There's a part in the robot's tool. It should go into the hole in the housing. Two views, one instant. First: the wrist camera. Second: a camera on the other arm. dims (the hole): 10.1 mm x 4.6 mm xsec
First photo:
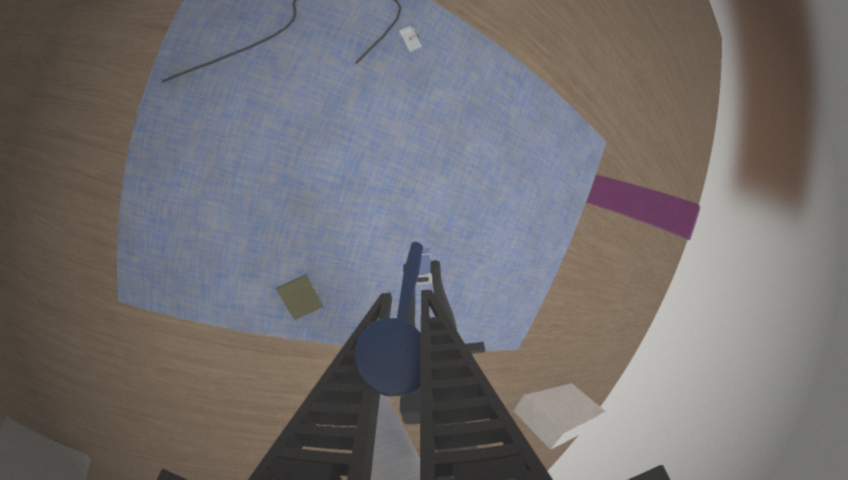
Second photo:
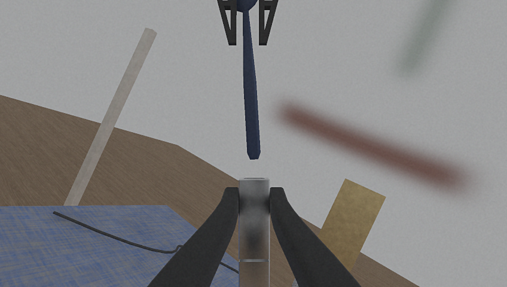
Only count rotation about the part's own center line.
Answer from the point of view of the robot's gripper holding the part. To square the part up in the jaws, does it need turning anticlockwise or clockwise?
anticlockwise
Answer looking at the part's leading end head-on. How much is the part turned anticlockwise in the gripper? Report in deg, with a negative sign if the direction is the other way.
24
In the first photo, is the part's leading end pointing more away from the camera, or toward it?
away
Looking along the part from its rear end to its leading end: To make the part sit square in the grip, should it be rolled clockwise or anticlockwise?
anticlockwise
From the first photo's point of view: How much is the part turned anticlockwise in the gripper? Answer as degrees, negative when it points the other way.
-24
